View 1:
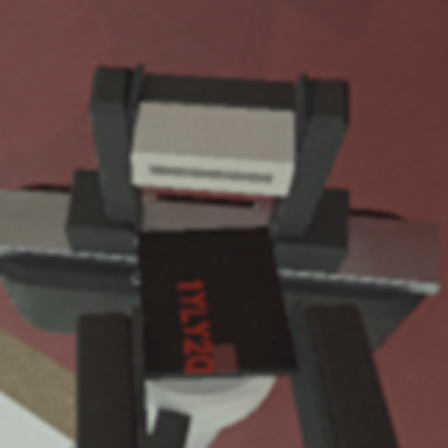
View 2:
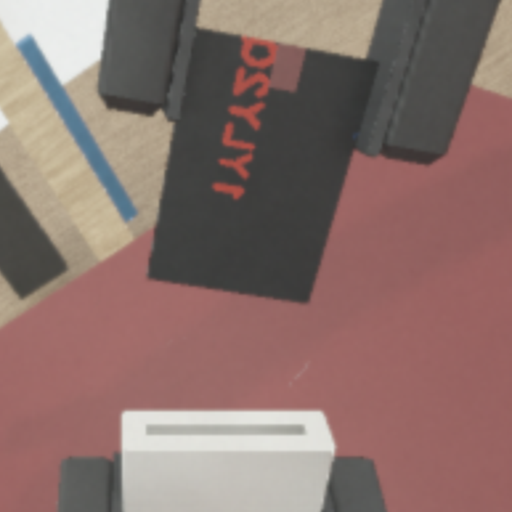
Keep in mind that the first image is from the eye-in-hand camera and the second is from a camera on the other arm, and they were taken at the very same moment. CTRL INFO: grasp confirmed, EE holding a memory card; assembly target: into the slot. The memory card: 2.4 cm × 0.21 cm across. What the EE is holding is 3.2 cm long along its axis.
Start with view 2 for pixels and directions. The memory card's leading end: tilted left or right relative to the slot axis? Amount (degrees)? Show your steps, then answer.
Leading end at (227, 290)
30 mm back along its center line: (281, 61)
If it were straight, that would be at (248, 62)
The difference has a component of 33.2 px right
At about 8.19 px/mm, that's 33.2 / 8.19 = 4.1 mm
Its tail end leans asin(4.1 / 30) = 8° that way, so its leading end points left
So: left, 8 deg
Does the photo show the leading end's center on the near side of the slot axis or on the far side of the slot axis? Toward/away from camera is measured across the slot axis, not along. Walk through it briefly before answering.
View 2: leading end at (227, 290), slot at (225, 430)
View 1: leading end at (201, 231), slot at (210, 174)
Let g be the gap along the axis, d the offset away from view 2's camera, and s the offset to the right in view 2
s ≈ -1.8 mm
In view 2 it looks 20.3 mm out along the axis: 0.8 g + 0.6 d + 0.01 s = 20.3
In view 1 it looks 10.5 mm out along the axis: 0.76 g - 0.64 d + 0.1 s = 10.5
Solving: g = 20.1 mm, d = 7.1 mm
So: far side
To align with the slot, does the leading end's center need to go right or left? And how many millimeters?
right, 1.8 mm
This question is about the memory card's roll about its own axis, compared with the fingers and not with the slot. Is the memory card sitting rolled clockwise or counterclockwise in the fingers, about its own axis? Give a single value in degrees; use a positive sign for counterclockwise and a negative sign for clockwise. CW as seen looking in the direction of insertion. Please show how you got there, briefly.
Across its leading end, its midline runs from (146, 277) to (306, 302)
Square in the fingers, that would run from (146, 277) to (306, 302)
So it's rolled about 0°
So: 0
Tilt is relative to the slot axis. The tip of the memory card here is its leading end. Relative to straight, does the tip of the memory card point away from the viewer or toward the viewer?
toward
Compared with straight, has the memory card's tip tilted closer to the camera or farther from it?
Closer to the camera.
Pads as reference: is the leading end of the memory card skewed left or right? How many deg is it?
0 deg
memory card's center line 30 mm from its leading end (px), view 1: (219, 365)
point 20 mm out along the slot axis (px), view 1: (203, 254)
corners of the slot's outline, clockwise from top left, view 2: (145, 424), (304, 424), (307, 435), (146, 435)
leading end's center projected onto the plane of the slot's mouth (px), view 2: (216, 402)
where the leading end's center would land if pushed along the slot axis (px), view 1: (209, 149)
